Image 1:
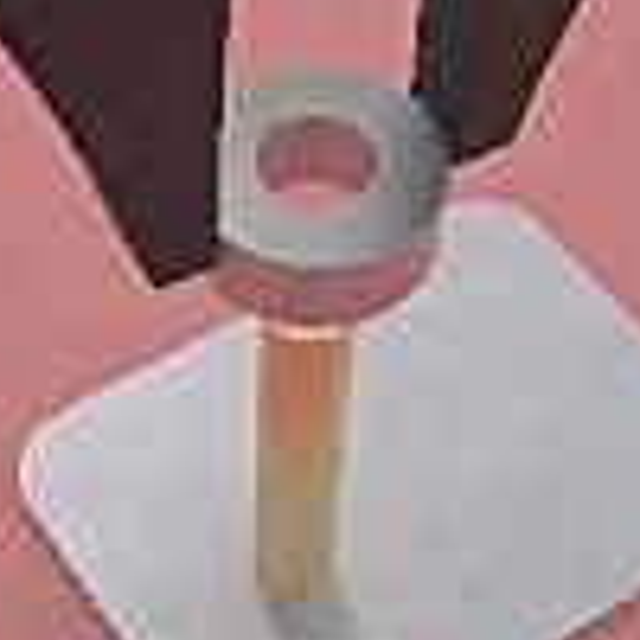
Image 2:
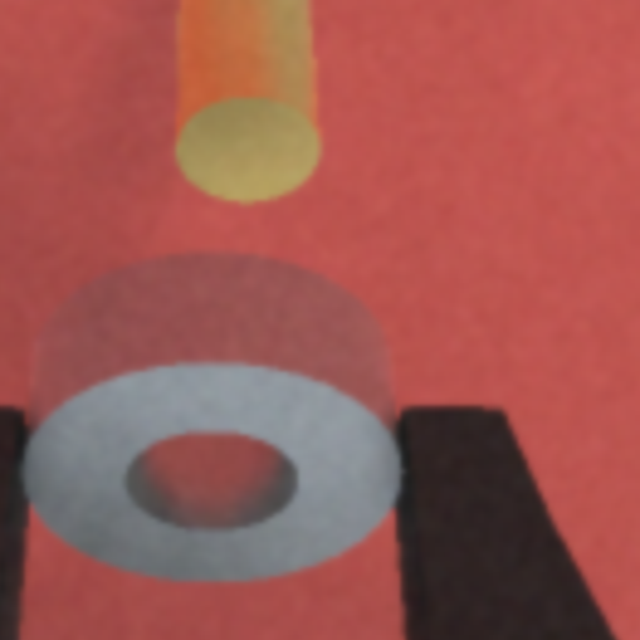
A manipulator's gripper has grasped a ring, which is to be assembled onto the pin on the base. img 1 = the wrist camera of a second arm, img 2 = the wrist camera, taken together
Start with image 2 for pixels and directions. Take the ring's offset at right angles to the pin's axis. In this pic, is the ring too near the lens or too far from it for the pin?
Too far

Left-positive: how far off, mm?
2.9 mm

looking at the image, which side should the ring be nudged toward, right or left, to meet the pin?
right

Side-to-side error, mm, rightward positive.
-2.9 mm
